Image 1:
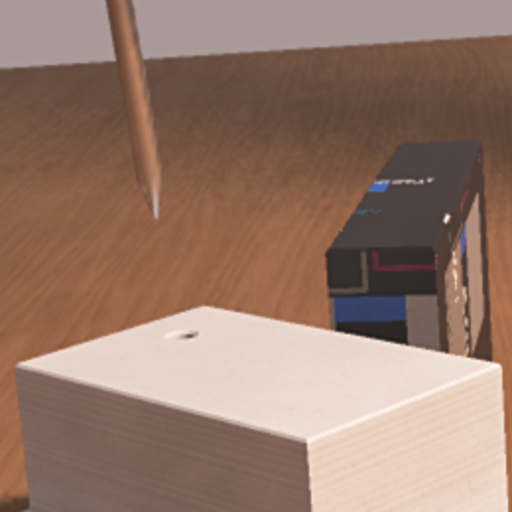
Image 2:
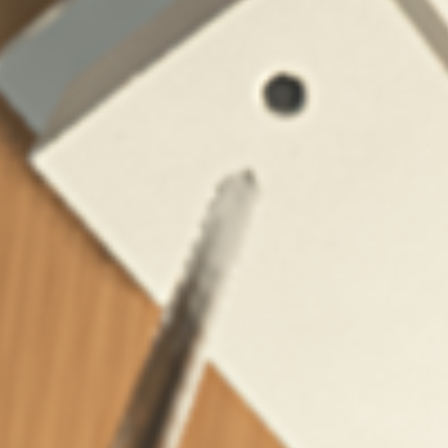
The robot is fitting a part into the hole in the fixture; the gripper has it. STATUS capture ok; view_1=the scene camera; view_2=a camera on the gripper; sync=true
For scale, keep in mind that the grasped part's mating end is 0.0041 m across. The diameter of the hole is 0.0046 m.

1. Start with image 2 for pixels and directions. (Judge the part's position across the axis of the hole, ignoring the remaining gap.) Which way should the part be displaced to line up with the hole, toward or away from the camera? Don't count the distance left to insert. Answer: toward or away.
toward

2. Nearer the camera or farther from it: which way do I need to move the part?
Nearer the camera.

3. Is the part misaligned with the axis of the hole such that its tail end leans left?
Yes
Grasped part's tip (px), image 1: [156, 218]
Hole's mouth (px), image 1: [181, 335]
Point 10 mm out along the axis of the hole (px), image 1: [175, 273]
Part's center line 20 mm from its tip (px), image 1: [134, 91]
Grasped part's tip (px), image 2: [248, 170]
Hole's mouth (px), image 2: [282, 95]
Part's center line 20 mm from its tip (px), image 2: [215, 255]
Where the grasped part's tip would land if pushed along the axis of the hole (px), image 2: [259, 104]
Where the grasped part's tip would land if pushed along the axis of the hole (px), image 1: [167, 338]

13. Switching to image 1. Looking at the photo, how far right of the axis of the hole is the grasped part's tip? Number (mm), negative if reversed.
-2

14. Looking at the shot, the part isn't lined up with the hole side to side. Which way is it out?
Left
